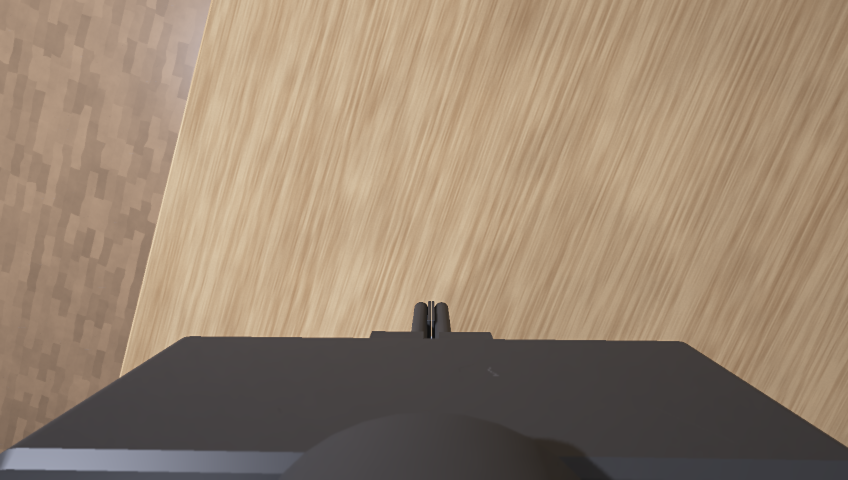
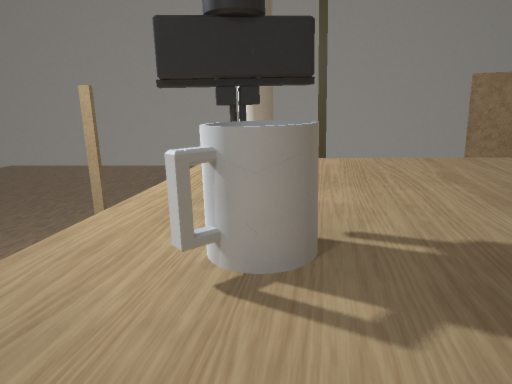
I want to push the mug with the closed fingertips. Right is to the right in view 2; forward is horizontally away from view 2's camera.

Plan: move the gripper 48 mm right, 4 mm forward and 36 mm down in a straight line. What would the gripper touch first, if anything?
Nothing
